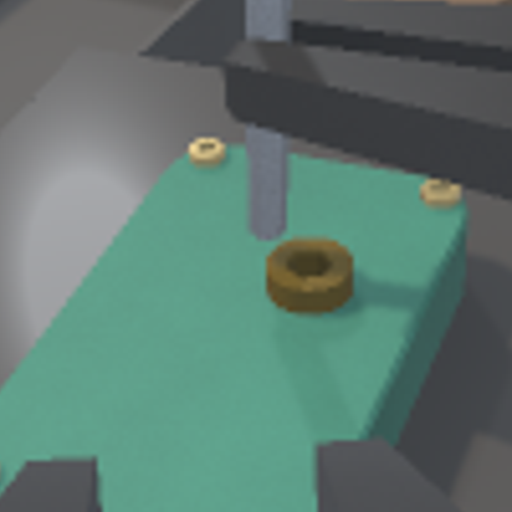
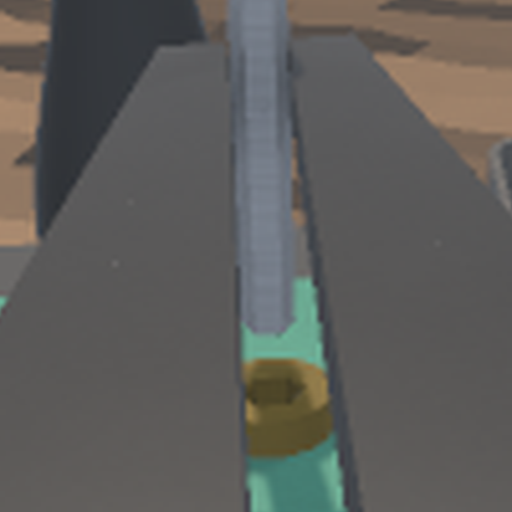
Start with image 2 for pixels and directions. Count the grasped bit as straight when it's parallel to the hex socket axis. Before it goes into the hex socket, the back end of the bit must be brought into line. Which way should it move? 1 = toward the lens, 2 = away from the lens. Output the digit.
2
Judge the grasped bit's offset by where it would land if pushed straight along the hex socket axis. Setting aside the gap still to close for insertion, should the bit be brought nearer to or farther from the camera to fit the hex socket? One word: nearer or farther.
nearer
